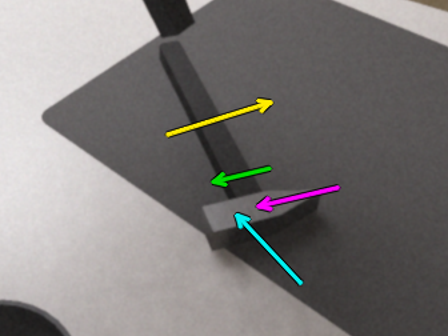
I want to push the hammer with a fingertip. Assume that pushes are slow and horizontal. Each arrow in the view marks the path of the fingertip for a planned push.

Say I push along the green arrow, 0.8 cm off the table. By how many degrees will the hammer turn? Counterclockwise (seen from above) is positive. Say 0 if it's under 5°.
44

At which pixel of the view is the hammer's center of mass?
(246, 201)

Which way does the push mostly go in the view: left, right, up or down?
left

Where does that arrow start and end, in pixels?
From (269, 168) to (213, 181)
